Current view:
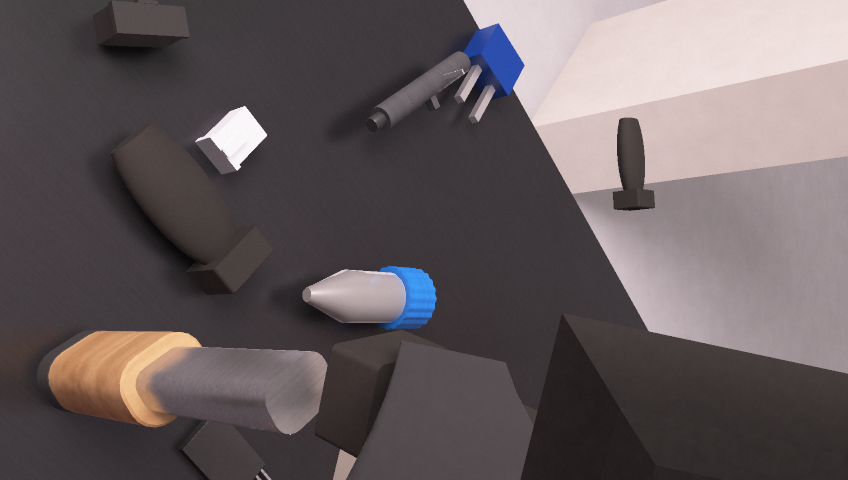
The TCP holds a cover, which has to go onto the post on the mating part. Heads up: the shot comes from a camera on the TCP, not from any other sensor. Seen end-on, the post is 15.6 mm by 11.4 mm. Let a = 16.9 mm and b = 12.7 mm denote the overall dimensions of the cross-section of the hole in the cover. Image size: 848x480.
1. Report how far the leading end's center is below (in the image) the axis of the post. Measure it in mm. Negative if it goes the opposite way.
-3
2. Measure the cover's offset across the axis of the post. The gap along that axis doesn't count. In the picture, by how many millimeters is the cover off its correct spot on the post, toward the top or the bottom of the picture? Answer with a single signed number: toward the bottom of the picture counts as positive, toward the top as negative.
-3 mm
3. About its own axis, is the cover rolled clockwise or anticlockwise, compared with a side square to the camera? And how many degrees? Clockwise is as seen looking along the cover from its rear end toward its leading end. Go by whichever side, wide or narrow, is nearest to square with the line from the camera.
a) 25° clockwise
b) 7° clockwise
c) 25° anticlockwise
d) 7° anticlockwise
c
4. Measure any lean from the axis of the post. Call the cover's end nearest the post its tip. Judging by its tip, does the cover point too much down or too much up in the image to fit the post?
up
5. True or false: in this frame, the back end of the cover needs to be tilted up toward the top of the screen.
True
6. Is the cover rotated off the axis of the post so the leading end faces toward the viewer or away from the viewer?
Toward
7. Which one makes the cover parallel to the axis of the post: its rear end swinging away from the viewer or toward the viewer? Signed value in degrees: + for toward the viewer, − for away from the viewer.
14
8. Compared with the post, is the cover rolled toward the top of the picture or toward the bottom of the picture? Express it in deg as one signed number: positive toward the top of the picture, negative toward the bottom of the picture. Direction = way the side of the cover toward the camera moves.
28
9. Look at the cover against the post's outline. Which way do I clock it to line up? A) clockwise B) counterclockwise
B
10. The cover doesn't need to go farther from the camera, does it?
No, it doesn't.
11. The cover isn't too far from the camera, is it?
Yes, it is.
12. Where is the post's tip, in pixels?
(301, 392)
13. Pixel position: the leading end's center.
(360, 379)
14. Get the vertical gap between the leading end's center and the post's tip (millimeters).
14 mm
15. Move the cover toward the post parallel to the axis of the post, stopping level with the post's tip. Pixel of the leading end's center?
(309, 375)
